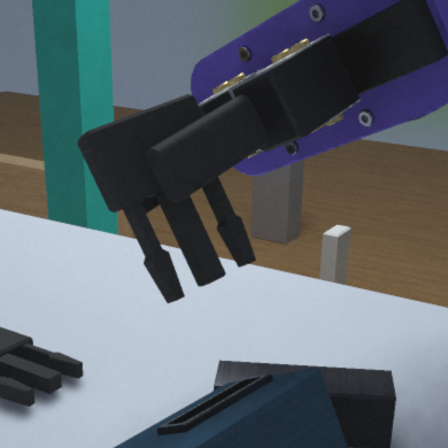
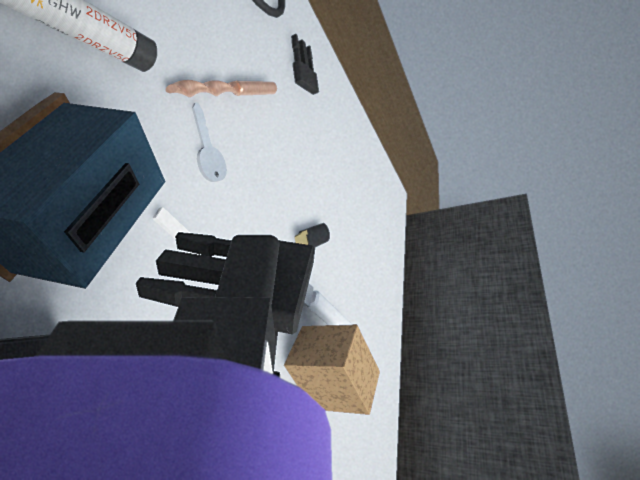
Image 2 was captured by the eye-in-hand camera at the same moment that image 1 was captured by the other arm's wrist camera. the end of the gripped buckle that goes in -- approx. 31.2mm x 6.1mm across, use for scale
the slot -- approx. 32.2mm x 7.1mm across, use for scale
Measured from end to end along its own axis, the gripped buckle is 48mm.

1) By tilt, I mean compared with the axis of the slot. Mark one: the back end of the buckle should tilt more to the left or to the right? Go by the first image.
right
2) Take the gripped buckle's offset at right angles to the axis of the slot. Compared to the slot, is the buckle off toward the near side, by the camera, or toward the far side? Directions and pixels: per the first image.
Toward the far side, 14.1 mm.
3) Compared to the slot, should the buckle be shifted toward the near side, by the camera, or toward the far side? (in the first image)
Toward the near side, 14.1 mm.
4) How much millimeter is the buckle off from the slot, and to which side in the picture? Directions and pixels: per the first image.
9.9 mm to the right
